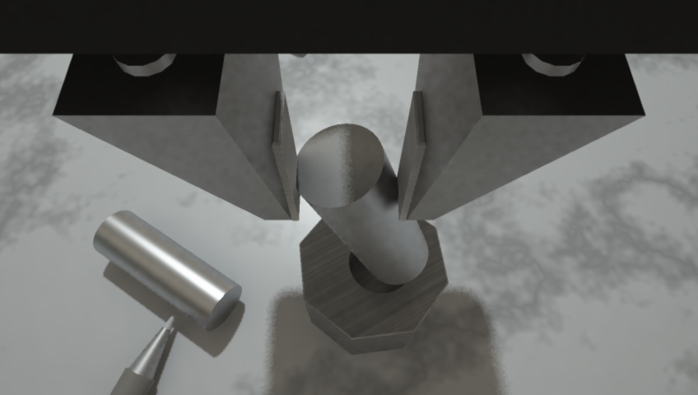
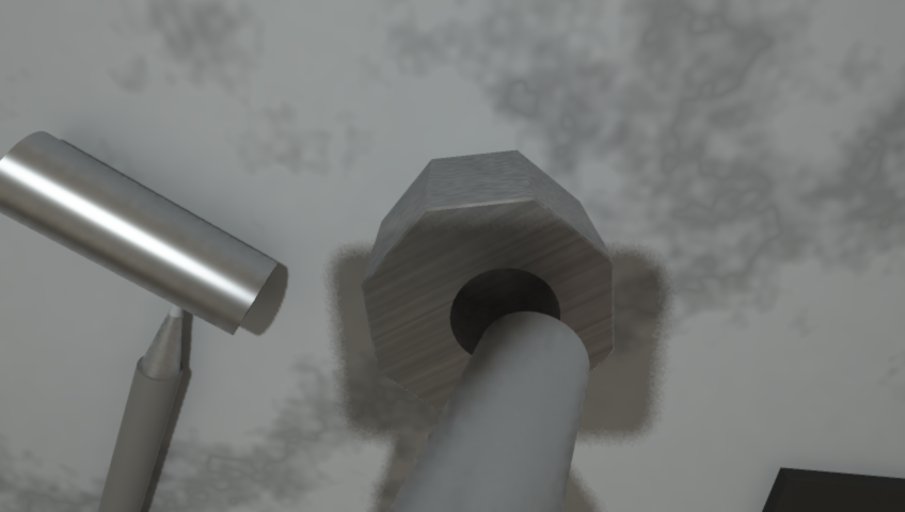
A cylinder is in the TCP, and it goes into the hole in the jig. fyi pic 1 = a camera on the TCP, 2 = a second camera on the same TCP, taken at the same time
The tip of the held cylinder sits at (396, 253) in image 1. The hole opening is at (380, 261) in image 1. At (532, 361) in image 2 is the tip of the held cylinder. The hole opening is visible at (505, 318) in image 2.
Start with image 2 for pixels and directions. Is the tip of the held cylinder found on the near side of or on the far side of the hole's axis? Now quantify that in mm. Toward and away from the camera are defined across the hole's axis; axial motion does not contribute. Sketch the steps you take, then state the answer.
Image 2: tip at (532, 361), hole at (505, 318)
Image 1: tip at (396, 253), hole at (380, 261)
Let g be the gap along the axis, d the offset away from image 2's camera, and s the offset to the right in image 2
s ≈ 3.4 mm
In image 2 it looks 7.9 mm out along the axis: 0.5 g + 0.87 d - 0.03 s = 7.9
In image 1 it looks 3.3 mm out along the axis: 0.32 g - 0.87 d + 0.38 s = 3.3
Solving: g = 12.2 mm, d = 2.2 mm
Answer: 2.2 mm to the far side

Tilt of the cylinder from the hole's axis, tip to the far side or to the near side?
Far side

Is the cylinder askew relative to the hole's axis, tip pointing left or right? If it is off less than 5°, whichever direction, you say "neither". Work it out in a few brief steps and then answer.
Tip at (532, 361)
30 mm back along its center line: (487, 486)
If it were straight, that would be at (560, 497)
The difference has a component of 70.0 px left
At about 7.99 px/mm, that's 70.0 / 7.99 = 8.8 mm
Its rear end leans asin(8.8 / 30) = 17° that way, so its tip points right
Answer: Right

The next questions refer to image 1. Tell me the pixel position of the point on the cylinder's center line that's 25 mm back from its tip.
(375, 221)

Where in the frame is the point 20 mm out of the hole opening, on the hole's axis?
(385, 239)

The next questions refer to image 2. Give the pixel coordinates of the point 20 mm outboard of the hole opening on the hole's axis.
(514, 381)

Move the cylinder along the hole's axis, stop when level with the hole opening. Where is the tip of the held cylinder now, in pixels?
(525, 325)

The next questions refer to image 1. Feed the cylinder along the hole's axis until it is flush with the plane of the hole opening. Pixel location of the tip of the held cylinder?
(392, 266)

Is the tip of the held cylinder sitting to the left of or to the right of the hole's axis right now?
Right

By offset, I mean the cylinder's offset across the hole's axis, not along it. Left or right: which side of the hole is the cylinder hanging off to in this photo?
right
